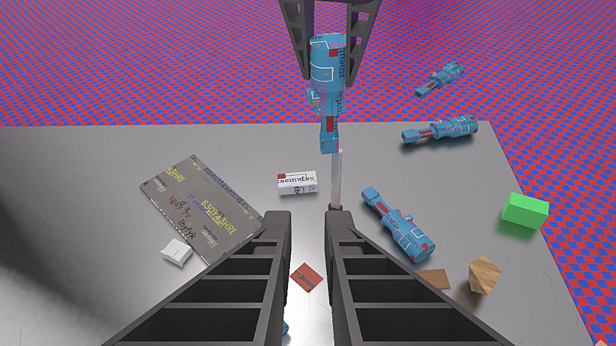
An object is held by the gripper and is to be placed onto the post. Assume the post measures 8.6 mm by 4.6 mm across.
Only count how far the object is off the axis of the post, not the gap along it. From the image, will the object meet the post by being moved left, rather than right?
No
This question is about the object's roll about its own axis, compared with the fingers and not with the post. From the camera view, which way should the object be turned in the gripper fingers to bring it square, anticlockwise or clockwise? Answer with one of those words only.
clockwise
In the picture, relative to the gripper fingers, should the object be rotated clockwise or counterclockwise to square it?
It should be rotated clockwise.
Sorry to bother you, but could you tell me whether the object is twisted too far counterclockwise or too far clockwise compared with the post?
Counterclockwise
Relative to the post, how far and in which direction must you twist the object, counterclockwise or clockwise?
Twist it 32° clockwise.
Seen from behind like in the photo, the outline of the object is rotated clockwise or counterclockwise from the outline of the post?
counterclockwise
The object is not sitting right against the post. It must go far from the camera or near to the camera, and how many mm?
Far from the camera, by 2.7 mm.
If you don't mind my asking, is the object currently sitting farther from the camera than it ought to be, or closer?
closer
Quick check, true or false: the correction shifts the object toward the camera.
False
